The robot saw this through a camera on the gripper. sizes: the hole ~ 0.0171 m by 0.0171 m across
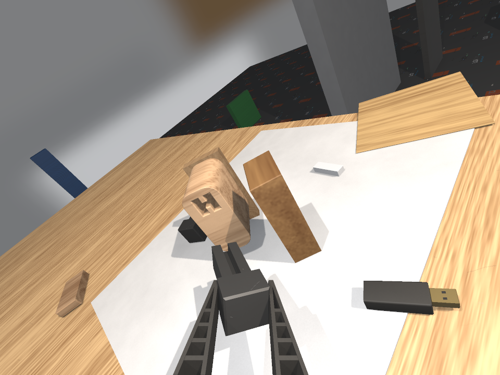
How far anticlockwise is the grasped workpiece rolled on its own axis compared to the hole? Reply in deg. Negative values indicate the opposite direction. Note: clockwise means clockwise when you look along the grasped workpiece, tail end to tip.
-29

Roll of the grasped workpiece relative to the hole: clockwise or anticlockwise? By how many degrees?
29 deg clockwise

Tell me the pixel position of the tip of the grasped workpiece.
(224, 254)

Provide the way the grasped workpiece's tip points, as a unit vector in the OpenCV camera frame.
[-0.31, -0.30, 0.90]

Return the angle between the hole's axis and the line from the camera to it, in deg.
38

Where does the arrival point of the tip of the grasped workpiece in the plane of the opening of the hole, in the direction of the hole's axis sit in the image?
(226, 213)

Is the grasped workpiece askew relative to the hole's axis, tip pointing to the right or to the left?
Left

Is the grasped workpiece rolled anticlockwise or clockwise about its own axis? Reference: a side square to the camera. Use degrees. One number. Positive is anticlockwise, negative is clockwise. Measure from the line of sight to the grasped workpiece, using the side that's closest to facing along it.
-15

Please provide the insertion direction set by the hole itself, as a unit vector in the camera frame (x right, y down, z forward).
[-0.04, -0.55, 0.84]

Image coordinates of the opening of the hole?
(206, 205)

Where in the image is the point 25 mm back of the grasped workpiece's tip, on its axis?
(233, 276)

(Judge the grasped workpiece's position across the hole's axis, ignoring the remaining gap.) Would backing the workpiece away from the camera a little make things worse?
Yes

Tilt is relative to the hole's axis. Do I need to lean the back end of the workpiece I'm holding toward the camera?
No.

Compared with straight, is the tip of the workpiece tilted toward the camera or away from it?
The tip is tilted 17° away from the camera.
